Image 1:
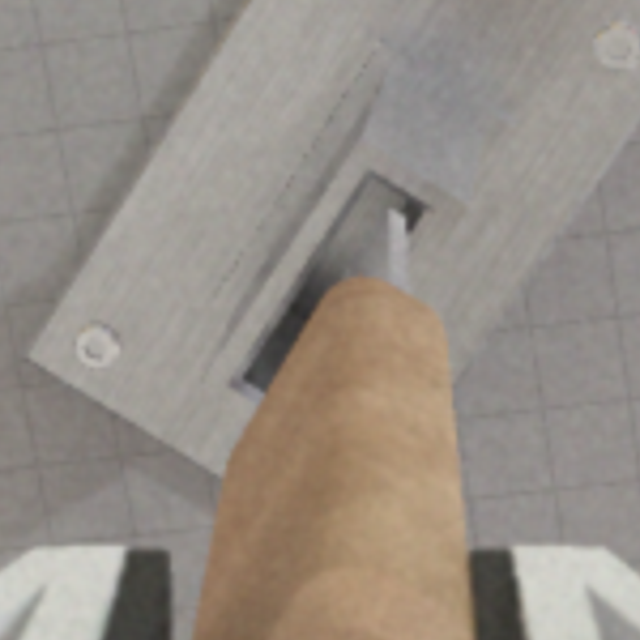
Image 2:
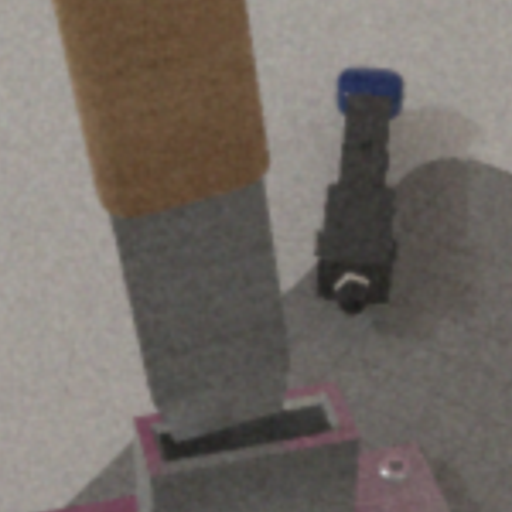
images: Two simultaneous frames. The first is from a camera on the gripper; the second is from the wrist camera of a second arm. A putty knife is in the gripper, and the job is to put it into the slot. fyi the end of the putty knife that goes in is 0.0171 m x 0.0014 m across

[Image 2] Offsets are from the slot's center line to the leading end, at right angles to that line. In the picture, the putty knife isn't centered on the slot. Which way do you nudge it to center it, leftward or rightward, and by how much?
Rightward, 2.1 mm
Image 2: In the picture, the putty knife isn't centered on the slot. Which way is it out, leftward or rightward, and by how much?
Leftward, 2.1 mm
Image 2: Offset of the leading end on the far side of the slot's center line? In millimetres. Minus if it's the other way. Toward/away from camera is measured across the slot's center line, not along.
-0.5
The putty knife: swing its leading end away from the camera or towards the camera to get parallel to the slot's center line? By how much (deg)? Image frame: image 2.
0.1° away
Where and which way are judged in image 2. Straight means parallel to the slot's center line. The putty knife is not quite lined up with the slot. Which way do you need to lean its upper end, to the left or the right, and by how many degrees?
To the right, 7.3°
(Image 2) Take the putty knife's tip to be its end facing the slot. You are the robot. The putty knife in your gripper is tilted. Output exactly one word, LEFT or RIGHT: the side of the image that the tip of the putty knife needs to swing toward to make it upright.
LEFT
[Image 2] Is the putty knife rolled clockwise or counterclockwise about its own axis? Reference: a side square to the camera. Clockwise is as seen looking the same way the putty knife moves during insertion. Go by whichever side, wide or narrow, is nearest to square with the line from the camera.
Counterclockwise
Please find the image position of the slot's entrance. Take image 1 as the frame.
[331, 299]
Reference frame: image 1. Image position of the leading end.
[343, 282]
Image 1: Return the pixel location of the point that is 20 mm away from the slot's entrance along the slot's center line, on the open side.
[300, 384]
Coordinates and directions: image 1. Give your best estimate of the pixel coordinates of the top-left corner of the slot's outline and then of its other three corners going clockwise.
[371, 181], [424, 214], [291, 414], [239, 382]
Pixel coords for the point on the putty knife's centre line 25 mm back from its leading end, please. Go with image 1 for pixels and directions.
[338, 361]
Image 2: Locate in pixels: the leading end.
[228, 424]
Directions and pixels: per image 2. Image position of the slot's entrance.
[246, 427]
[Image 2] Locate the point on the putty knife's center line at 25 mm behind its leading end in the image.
[199, 264]
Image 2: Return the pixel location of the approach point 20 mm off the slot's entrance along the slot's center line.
[246, 301]
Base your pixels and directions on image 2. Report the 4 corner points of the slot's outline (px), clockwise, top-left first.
[157, 428], [321, 398], [334, 426], [167, 457]
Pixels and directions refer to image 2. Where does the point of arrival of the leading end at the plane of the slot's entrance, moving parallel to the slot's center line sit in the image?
[228, 430]
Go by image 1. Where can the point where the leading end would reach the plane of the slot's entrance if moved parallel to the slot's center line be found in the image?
[345, 278]
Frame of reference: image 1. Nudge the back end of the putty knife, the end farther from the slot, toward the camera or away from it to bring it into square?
Away from it
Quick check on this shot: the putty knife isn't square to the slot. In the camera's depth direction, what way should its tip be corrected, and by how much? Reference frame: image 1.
Toward the camera, 6.5°
